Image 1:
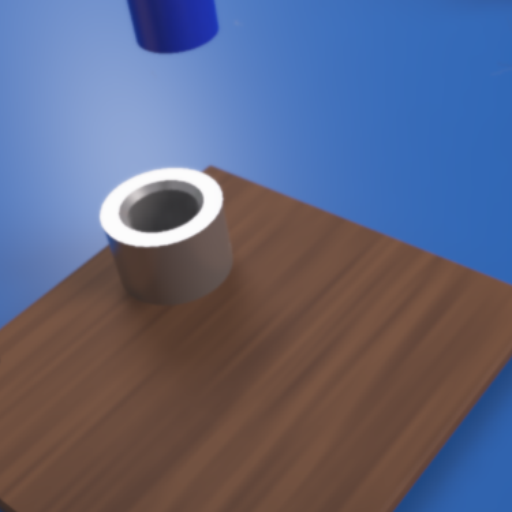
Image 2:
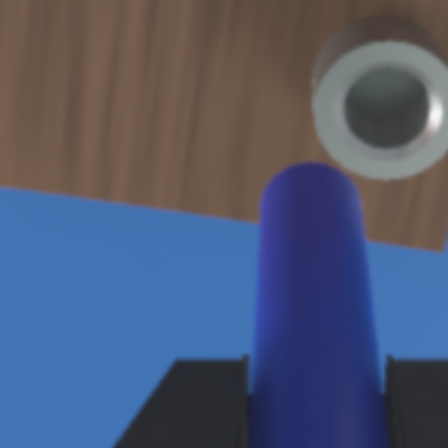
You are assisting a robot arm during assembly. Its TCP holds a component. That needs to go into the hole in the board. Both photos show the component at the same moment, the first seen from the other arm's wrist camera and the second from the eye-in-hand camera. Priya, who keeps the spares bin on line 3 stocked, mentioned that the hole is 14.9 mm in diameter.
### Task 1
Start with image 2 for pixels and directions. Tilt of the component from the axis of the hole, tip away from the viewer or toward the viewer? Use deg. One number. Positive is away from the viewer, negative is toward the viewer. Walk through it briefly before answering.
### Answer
If it were straight, the component would be seen about 25° from end-on
It's seen about 25° from end-on
Its back end leans 25 - 25 = 0°
So: 0

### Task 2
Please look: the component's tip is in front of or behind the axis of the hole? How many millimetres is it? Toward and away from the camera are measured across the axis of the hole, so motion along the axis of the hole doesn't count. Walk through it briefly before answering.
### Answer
Image 2: tip at [310, 208], hole at [388, 111]
Image 1: tip at [177, 32], hole at [161, 205]
Let g be the gap along the axis, d the offset away from image 2's camera, and s the offset to the right in image 2
s ≈ -13.3 mm
In image 2 it looks 10.8 mm out along the axis: 0.35 g + 0.93 d + 0.09 s = 10.8
In image 1 it looks 26.7 mm out along the axis: 0.81 g + 0.48 d + 0.34 s = 26.7
Solving: g = 39.8 mm, d = -2.1 mm
So: 2.1 mm in front
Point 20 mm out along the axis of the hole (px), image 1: [140, 121]
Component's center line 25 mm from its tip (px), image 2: [313, 297]
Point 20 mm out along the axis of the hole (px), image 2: [397, 157]
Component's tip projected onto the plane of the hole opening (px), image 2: [307, 108]
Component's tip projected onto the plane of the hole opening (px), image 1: [215, 222]

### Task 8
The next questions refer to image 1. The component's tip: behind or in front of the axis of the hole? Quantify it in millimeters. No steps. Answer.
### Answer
9.2 mm in front

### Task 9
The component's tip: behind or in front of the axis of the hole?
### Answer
In front

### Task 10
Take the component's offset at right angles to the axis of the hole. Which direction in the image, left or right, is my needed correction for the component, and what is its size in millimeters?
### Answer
Left, 9.8 mm

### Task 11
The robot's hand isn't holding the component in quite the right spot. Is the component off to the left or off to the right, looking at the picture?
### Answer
It's off to the right.
